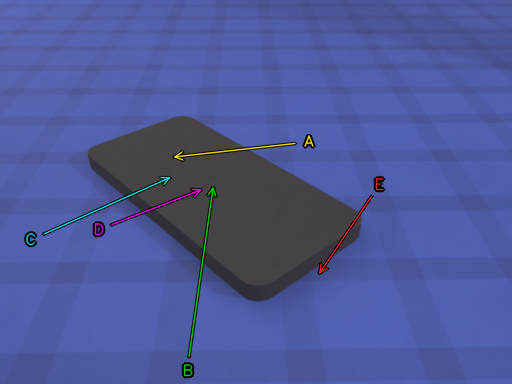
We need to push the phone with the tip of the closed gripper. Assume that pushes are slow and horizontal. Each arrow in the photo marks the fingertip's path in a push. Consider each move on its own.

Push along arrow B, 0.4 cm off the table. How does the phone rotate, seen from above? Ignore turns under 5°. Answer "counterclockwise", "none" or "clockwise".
counterclockwise

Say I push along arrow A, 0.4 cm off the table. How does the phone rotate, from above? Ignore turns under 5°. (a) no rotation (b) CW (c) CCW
c
